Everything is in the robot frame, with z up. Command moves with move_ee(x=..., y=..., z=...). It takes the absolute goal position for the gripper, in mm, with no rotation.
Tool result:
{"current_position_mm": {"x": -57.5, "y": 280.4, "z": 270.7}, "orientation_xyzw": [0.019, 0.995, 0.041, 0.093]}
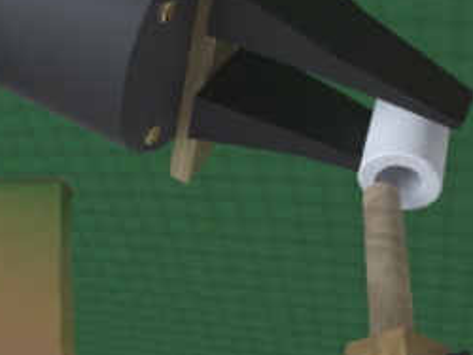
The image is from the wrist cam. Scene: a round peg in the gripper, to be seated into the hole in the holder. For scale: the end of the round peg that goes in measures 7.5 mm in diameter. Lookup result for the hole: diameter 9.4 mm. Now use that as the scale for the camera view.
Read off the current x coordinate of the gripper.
-57.5

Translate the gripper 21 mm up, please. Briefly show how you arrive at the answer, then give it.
Now at {"x": -57.5, "y": 280.4, "z": 270.7}
Move by {"x": 0.0, "y": 0.0, "z": 21.0}
x: -57.5 + 0.0 = -57.5
y: 280.4 + 0.0 = 280.4
z: 270.7 + 21.0 = 291.7
Final answer: move_ee(x=-57.5, y=280.4, z=291.7)

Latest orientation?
[0.019, 0.995, 0.041, 0.093]
